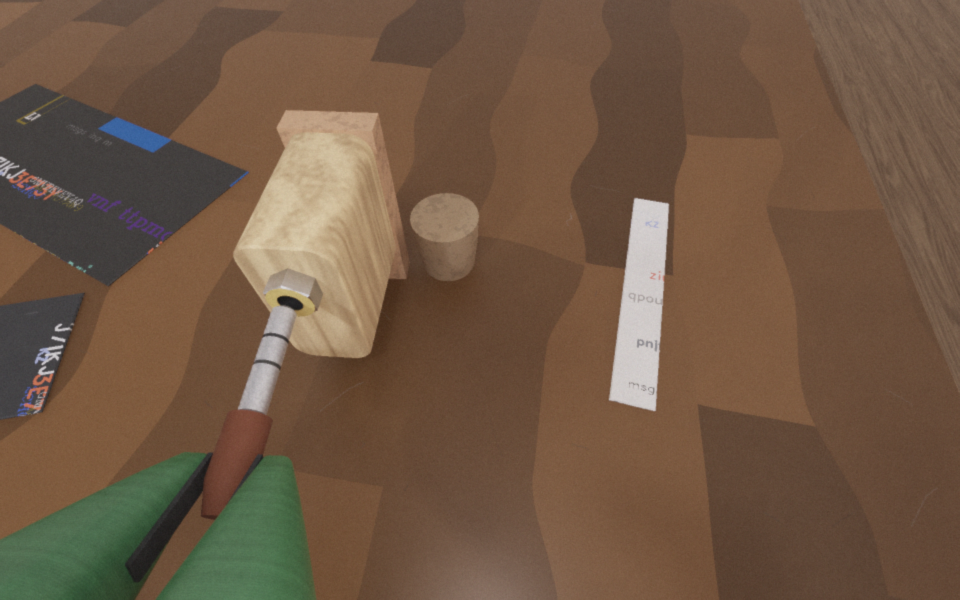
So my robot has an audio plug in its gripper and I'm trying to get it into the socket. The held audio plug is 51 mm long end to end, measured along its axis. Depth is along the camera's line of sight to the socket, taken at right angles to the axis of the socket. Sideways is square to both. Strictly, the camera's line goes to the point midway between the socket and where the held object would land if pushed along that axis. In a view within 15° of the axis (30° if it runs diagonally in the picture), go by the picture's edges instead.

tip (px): [285, 309]
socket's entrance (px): [290, 303]
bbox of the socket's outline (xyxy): [276, 295, 303, 310]
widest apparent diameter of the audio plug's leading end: 18 px
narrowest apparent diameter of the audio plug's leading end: 8 px
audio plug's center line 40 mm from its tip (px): [236, 461]
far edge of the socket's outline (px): [288, 309]
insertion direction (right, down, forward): [0.08, -0.82, 0.57]
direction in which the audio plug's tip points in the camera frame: [0.04, -0.83, 0.56]
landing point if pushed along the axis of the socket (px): [288, 302]

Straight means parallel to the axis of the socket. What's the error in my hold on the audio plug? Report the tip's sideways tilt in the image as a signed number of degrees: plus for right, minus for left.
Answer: -2°

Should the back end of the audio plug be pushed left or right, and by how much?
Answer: Left, 2°
